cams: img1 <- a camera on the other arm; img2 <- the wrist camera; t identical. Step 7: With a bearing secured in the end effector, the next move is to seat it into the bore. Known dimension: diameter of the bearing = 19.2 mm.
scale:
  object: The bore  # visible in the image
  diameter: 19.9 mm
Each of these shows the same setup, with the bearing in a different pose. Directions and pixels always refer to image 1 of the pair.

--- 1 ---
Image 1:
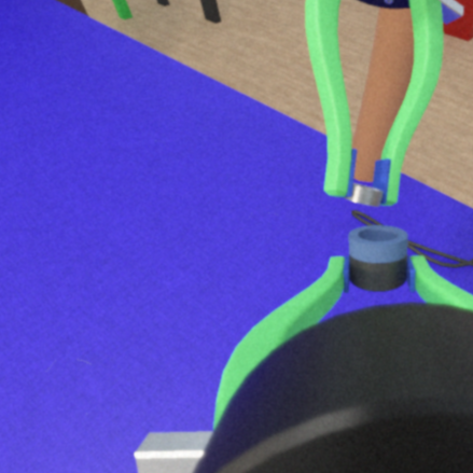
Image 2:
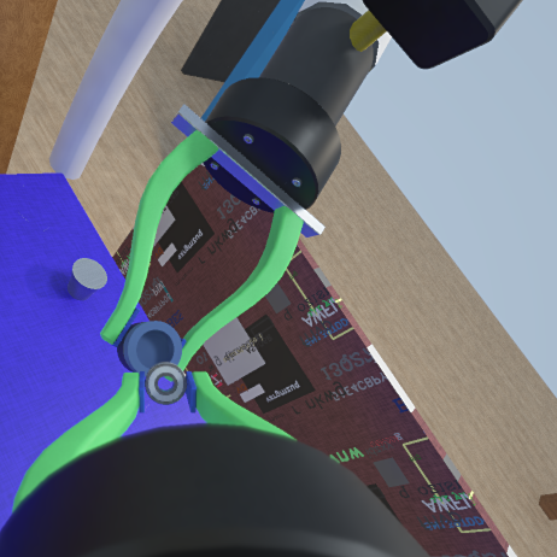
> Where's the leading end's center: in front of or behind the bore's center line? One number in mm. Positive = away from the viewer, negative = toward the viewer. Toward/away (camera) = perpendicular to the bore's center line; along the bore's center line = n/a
12
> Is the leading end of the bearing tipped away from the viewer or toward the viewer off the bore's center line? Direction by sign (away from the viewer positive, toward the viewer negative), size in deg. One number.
-9

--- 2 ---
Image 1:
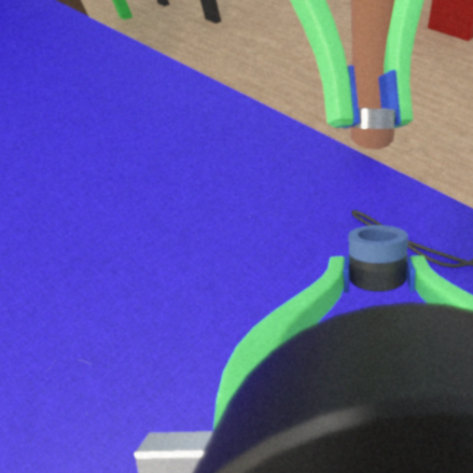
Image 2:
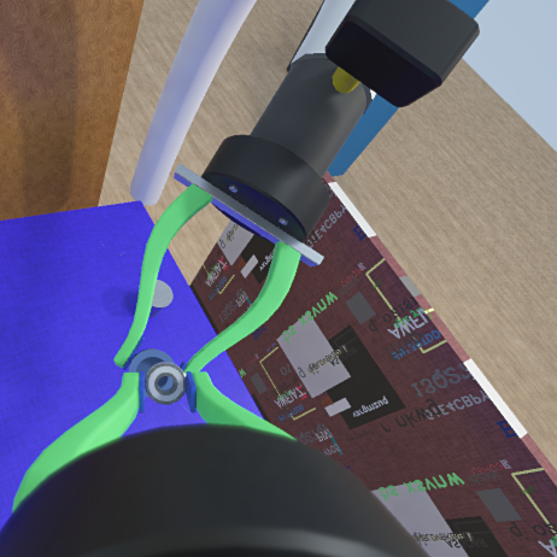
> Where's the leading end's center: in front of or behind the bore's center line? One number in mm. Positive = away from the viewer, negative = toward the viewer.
-2
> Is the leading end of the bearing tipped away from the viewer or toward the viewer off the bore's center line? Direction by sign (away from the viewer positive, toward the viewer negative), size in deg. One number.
-1

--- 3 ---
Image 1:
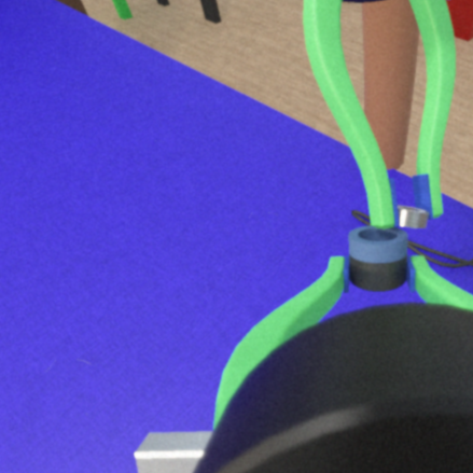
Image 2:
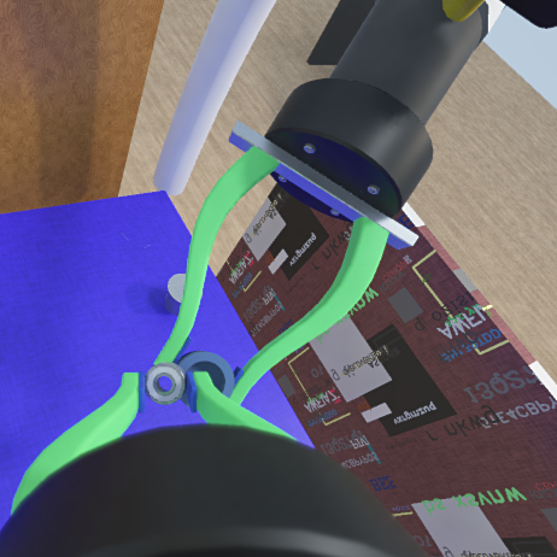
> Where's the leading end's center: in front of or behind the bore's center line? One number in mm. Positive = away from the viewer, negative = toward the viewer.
11
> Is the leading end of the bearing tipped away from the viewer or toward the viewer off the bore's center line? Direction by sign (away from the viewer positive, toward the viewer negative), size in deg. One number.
-8

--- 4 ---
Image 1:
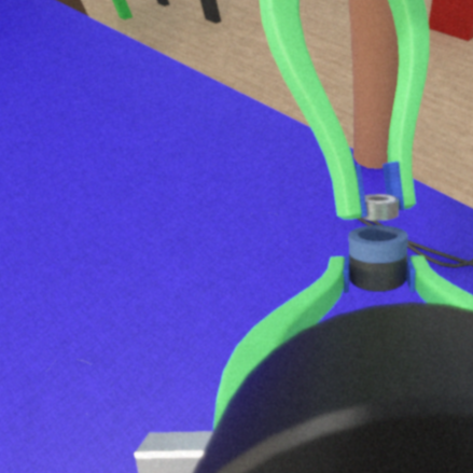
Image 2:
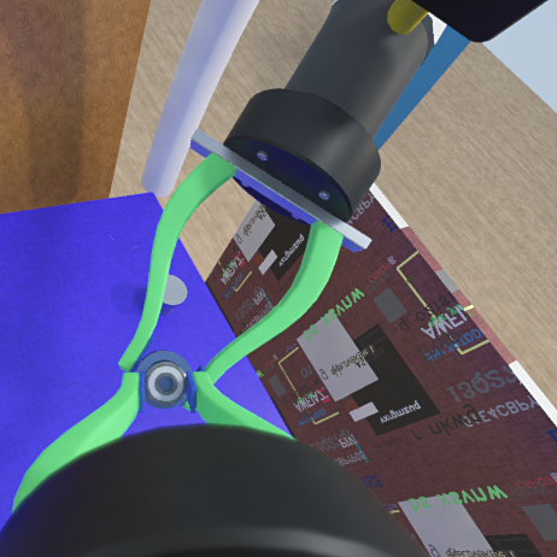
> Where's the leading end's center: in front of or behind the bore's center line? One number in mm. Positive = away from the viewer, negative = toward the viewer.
0
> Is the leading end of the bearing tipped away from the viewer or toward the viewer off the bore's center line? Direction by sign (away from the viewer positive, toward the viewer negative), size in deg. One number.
0
